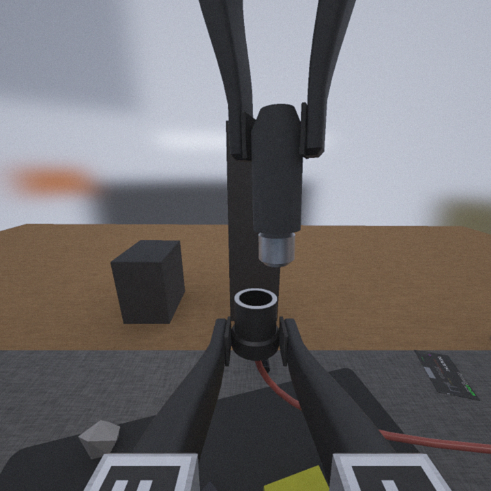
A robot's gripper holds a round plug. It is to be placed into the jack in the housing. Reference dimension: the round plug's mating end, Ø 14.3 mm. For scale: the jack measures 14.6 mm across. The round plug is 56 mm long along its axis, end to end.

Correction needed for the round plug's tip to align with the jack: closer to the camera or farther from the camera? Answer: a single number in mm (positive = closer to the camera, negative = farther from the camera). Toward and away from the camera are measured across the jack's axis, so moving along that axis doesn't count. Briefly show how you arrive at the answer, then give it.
Tip at [276, 262], jack at [255, 297]
Gap along the axis ≈ 16.6 mm
Pushed straight in, it lands at [275, 299]
Its miss has a component of 1.3 px closer to the camera
Scale that way ≈ 1.12 px/mm
Offset = 1.3 / 1.12 = 1.2 mm
Final answer: -1.2

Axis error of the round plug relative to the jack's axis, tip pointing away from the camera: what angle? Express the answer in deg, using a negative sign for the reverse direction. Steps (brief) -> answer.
Tip at [276, 262]
50 mm back along its center line: [277, 127]
If it were straight, that would be at [281, 127]
The difference has a component of 0.4 px closer to the camera
At about 0.7 px/mm, that's 0.4 / 0.7 = 0.6 mm
Its tail end leans asin(0.6 / 50) = 1° that way, so its tip points farther from the camera
Final answer: 1
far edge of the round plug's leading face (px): [276, 258]
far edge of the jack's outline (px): [256, 290]
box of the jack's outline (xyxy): [238, 290, 272, 306]
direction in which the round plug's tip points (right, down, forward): [0.03, 0.96, 0.26]
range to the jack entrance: 10.2 cm
